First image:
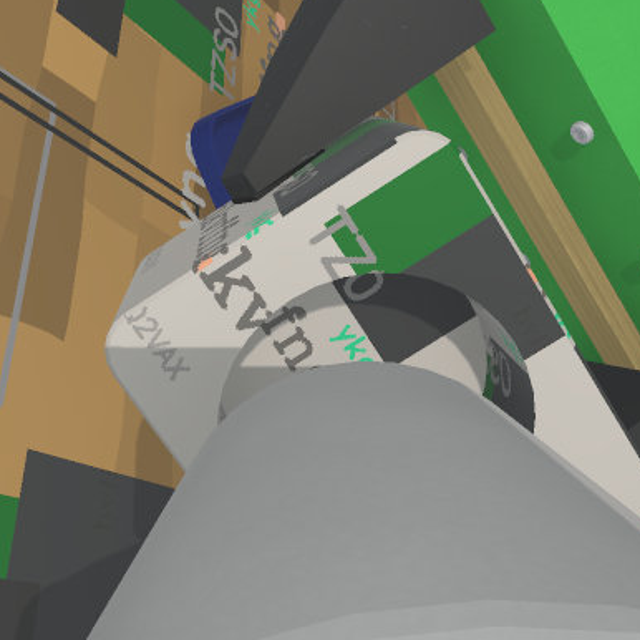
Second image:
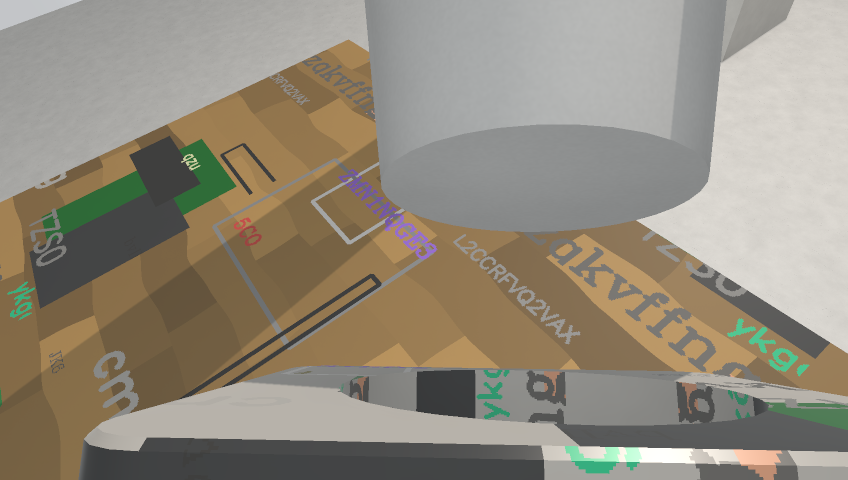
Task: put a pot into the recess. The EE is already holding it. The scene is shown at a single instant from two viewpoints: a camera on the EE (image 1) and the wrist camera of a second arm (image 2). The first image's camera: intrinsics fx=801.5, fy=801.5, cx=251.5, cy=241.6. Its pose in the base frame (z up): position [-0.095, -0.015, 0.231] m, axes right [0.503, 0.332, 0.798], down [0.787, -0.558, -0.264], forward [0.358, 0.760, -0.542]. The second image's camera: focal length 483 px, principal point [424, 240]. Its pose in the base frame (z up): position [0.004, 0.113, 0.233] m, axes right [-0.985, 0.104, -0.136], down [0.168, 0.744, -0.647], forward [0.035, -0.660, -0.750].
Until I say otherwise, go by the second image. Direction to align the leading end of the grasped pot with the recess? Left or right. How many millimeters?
left, 1 mm
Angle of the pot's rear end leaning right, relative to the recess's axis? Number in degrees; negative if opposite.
1
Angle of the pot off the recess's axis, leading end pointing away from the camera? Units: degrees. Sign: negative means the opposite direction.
-3
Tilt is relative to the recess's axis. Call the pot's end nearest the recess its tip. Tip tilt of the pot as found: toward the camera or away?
As found, the tip is tilted 3° toward the camera.
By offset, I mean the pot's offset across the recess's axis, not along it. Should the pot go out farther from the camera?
No
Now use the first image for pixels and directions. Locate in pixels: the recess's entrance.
[376, 427]
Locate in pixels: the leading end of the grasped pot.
[364, 541]
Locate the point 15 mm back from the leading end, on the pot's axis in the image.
[377, 611]
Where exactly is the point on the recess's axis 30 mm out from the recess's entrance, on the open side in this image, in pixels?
[415, 518]
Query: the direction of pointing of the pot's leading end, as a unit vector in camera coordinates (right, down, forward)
[0.03, -0.20, 0.98]
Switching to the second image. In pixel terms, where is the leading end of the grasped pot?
[533, 194]
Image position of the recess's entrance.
[534, 386]
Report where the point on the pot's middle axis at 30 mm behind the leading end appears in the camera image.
[532, 44]
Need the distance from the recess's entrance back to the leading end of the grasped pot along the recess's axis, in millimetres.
32 mm
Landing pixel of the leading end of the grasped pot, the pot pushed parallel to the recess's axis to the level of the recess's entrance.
[538, 381]
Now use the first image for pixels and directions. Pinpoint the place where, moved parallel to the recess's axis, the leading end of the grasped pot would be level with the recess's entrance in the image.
[334, 440]
